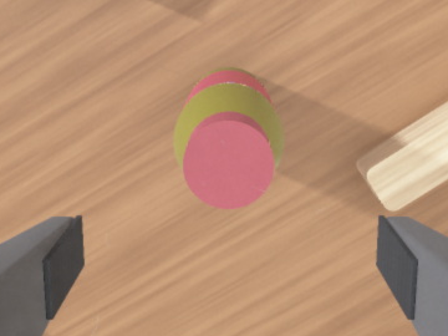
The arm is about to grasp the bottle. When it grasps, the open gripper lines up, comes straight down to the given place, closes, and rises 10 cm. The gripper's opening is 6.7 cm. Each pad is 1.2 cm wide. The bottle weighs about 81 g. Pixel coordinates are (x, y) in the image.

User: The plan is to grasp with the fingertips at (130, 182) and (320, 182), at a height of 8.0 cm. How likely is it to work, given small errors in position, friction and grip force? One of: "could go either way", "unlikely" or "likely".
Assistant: could go either way
